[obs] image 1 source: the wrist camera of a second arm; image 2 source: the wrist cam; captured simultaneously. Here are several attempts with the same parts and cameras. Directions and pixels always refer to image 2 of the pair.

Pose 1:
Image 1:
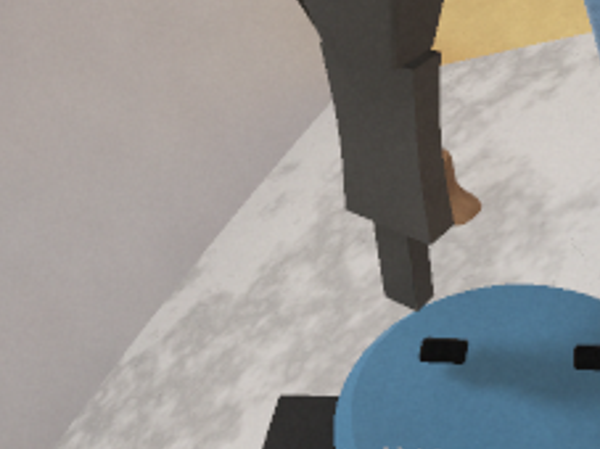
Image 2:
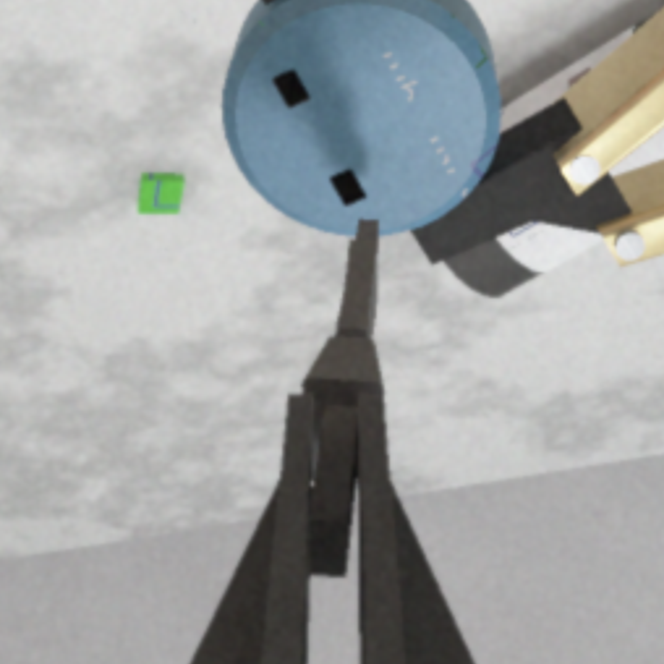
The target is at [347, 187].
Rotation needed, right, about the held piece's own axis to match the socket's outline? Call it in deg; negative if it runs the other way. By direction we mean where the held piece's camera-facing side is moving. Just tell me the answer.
-28

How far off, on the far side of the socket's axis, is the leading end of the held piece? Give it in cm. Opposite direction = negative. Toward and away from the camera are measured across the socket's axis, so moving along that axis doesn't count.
0.1

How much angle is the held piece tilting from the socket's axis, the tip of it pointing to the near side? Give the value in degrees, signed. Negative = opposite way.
2

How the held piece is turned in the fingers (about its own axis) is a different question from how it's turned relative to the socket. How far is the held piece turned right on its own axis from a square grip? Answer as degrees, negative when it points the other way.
0

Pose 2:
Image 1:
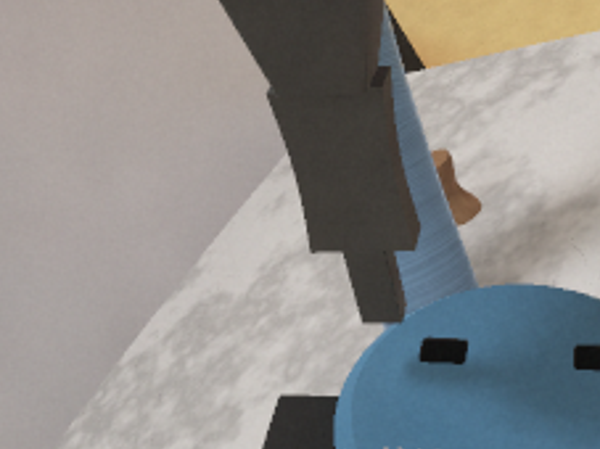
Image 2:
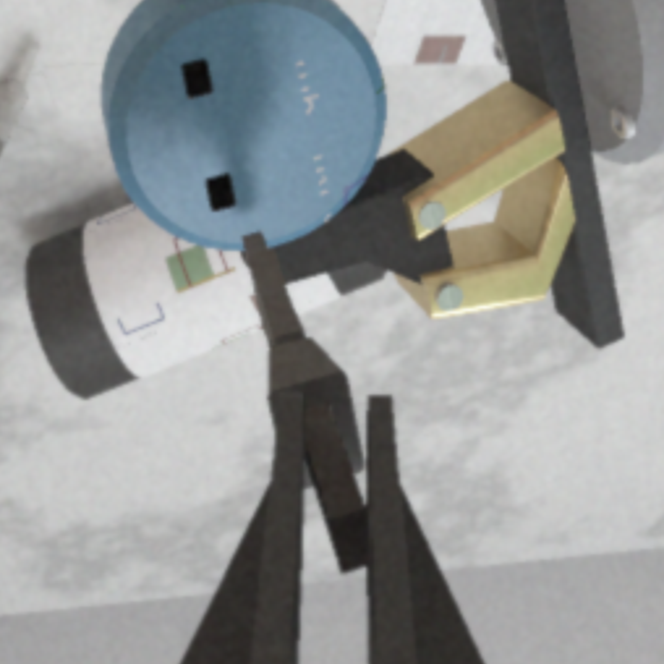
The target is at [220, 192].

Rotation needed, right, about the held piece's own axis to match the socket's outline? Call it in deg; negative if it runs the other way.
1

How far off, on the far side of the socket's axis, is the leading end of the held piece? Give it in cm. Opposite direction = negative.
0.6

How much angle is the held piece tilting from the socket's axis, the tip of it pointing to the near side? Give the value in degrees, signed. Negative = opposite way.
3

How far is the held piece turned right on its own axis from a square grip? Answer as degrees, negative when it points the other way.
-10

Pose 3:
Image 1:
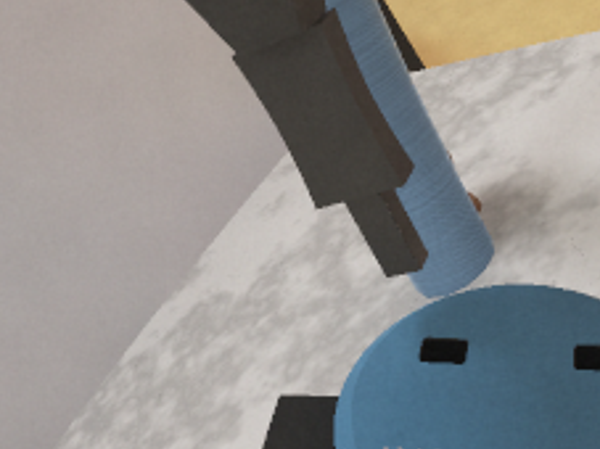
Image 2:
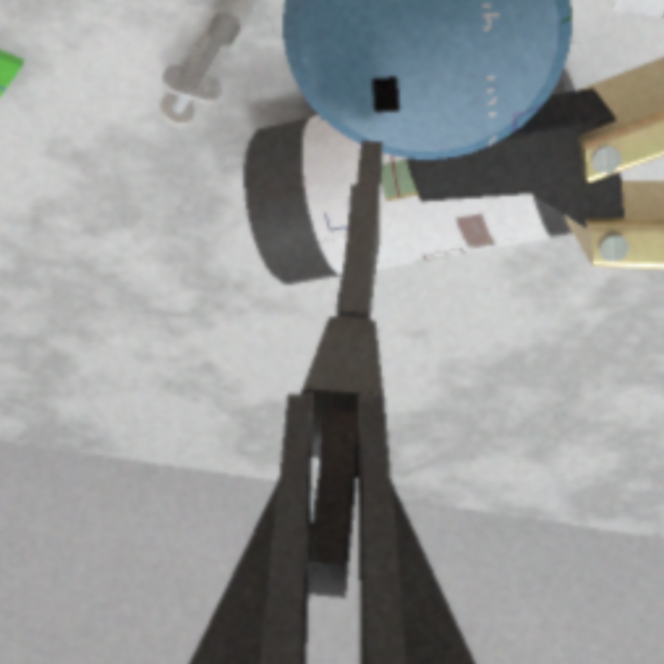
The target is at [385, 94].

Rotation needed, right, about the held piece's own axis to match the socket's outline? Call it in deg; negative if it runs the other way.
-5

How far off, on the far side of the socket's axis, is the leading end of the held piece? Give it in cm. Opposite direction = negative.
0.3

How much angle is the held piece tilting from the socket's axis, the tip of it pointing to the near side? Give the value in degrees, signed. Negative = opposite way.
22

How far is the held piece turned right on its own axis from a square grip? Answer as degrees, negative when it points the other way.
-1

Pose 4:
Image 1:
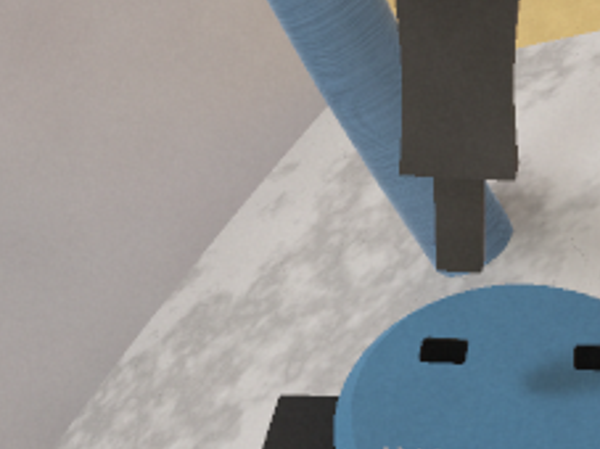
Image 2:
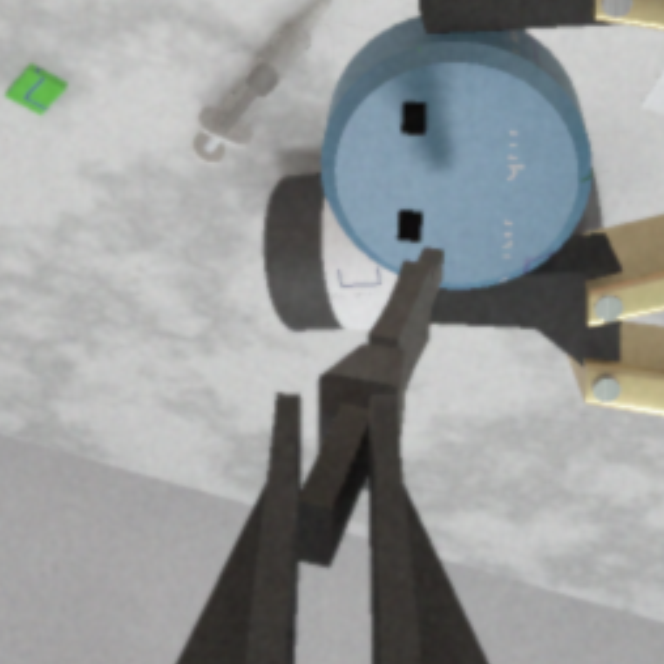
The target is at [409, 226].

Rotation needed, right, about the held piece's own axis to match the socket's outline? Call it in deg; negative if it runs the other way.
1

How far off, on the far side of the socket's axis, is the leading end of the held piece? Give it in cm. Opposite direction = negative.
-0.4

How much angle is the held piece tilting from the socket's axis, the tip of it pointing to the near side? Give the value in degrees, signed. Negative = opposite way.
-2

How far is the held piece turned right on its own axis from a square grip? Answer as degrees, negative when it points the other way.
0

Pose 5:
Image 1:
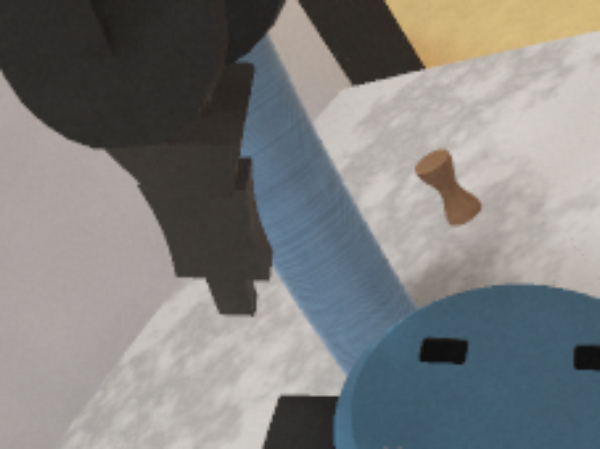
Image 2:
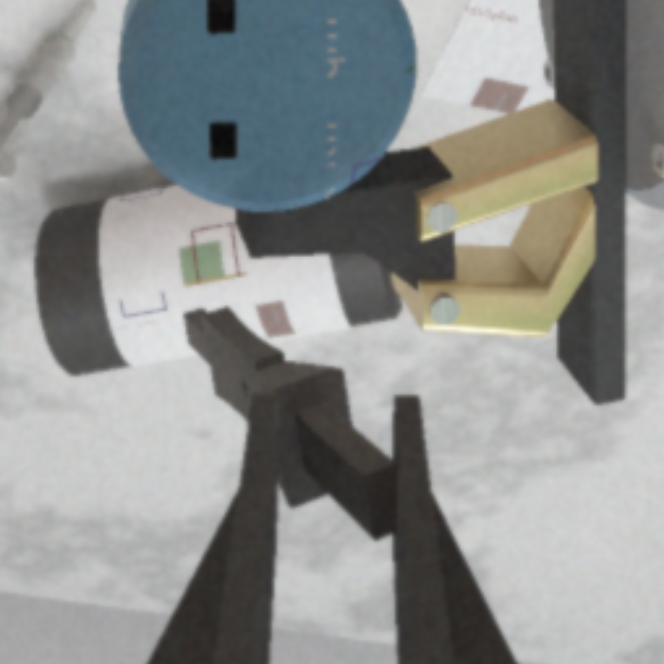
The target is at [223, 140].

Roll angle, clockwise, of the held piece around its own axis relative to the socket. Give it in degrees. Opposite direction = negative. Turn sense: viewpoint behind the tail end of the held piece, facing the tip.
-7

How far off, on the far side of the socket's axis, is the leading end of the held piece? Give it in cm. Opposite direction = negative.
2.6

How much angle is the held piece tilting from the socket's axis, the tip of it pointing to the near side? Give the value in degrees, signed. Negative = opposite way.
-9

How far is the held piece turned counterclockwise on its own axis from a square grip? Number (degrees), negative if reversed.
10
